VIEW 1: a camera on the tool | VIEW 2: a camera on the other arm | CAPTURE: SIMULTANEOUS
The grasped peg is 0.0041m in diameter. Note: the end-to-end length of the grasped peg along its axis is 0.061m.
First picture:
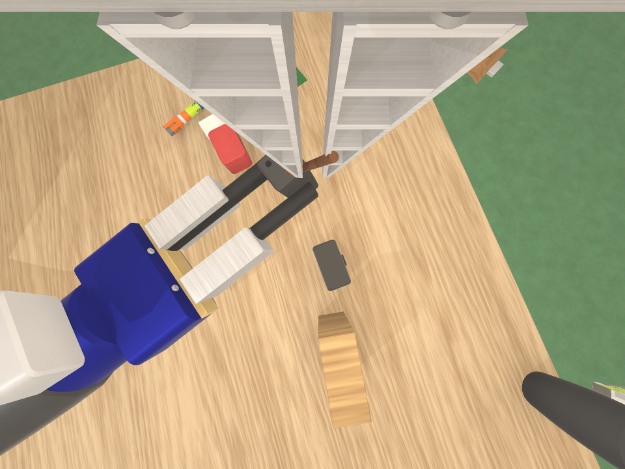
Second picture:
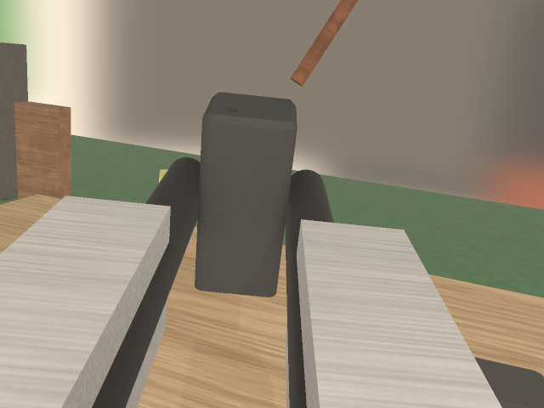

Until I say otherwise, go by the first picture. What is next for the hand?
Swing the grasped peg's back end 31 deg left and 10 deg toward the top of the picture, pivoting on its tip. Move the grasped peg 16 mm left and 10 mm toward the top of the picture. Then guide it straight in.
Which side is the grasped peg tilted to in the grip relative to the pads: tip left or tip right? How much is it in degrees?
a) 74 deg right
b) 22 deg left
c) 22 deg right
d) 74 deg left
b
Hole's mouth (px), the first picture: (268, 163)
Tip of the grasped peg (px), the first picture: (288, 173)
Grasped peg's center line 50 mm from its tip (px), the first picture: (321, 161)
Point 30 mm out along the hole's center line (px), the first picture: (247, 144)
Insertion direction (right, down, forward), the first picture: [0.17, 0.02, 0.99]
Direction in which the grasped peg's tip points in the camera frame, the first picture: [-0.37, -0.16, 0.92]
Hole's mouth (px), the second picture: (230, 109)
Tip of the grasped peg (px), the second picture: (296, 82)
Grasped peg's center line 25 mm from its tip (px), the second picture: (346, 5)
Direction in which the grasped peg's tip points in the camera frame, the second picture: [-0.55, 0.83, 0.09]
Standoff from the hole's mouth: 8 mm
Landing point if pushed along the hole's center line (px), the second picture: (293, 109)
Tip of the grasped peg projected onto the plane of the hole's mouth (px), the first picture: (291, 176)
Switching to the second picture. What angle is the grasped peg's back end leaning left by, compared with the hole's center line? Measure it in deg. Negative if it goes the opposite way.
-27
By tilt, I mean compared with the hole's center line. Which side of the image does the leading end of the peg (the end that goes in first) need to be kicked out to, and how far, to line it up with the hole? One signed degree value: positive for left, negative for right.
-27°
